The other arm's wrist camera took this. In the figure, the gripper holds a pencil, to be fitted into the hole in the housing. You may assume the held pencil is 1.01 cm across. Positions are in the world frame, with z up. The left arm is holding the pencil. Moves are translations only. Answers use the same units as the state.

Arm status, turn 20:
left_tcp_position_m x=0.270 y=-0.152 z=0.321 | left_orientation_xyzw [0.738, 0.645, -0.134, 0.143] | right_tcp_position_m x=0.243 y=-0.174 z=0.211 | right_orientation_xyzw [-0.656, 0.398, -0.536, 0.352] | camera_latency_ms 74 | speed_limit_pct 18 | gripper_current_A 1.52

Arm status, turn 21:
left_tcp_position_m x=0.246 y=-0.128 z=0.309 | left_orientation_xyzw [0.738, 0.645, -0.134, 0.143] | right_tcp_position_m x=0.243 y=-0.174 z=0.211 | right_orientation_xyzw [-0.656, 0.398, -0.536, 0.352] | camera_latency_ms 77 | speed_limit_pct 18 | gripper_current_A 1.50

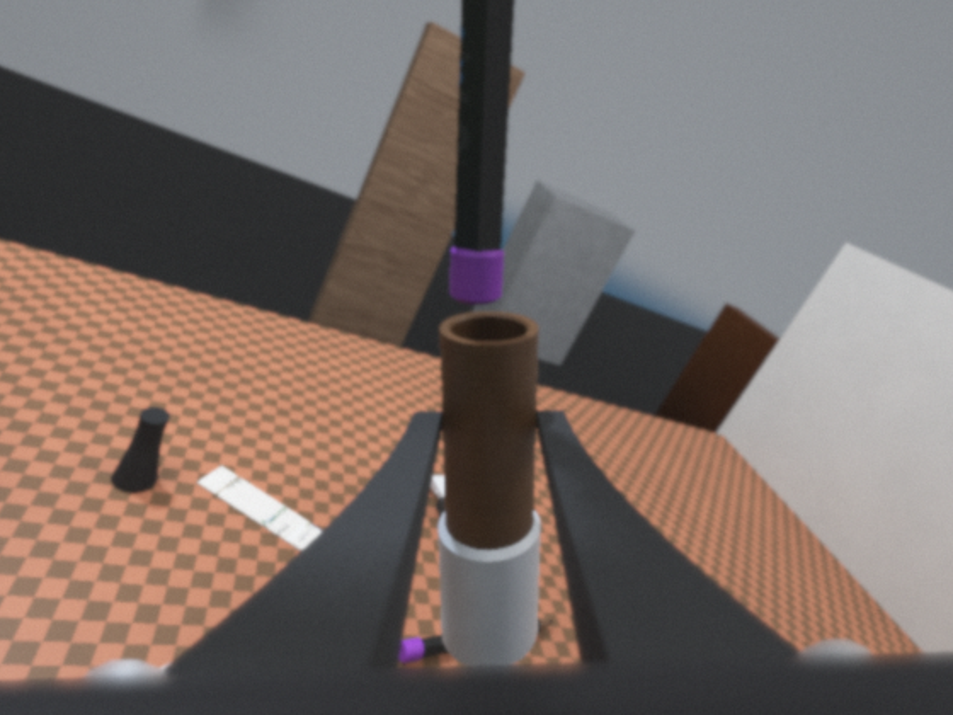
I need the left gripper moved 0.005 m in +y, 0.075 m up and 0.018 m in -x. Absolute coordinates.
x=0.228 y=-0.123 z=0.384
